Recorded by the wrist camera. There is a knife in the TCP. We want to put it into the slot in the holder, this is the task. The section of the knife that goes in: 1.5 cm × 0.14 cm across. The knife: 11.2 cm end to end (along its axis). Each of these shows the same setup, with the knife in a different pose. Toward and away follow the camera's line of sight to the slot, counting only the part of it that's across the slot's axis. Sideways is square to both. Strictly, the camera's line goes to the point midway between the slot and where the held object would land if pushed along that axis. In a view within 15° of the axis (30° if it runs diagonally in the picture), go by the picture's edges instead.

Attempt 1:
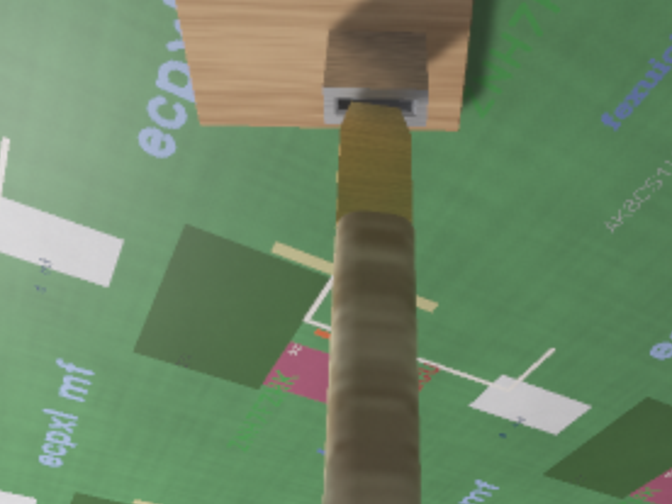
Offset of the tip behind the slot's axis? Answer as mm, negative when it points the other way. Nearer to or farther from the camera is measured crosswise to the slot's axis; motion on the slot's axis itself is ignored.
-0.5
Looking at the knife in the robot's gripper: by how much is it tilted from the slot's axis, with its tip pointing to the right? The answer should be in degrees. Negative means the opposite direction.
0
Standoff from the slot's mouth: 0.3 mm

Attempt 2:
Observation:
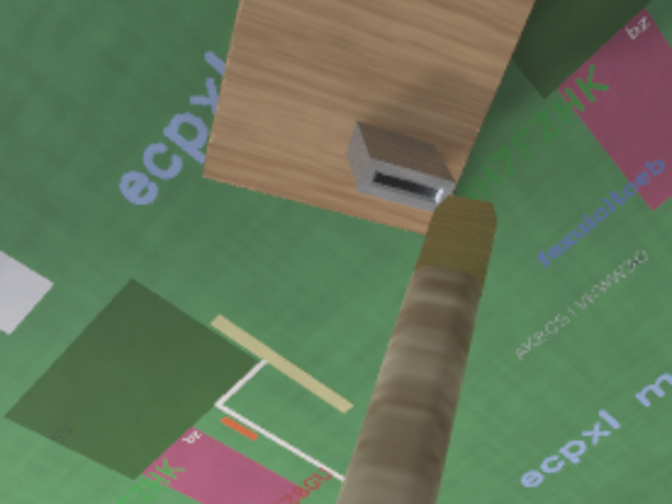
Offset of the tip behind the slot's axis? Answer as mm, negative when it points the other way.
7.1
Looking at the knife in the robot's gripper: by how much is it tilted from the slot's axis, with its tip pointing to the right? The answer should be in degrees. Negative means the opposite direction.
22
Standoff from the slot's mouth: 7.0 mm

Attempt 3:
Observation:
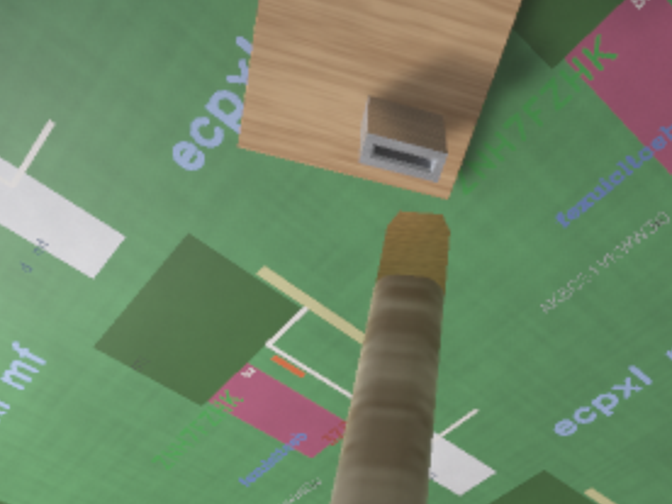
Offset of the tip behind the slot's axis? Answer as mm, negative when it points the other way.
1.1
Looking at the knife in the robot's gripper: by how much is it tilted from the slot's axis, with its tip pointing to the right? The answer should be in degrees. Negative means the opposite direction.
6
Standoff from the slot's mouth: 27.1 mm

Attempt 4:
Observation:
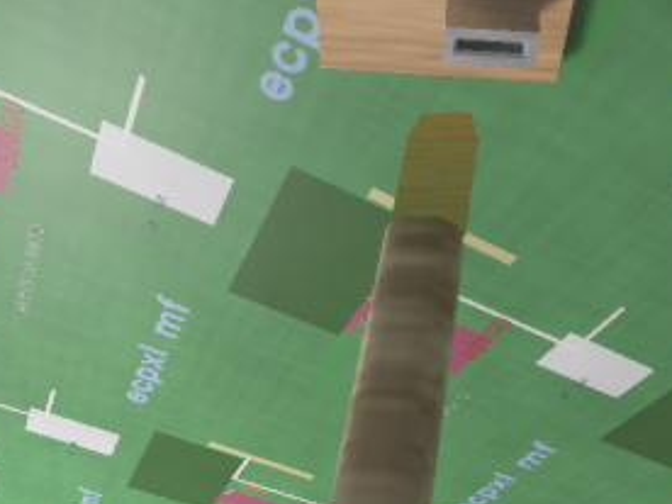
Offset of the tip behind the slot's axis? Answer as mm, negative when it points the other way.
-0.7
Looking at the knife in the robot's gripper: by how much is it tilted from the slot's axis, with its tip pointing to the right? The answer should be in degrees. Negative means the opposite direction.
5
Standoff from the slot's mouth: 28.8 mm
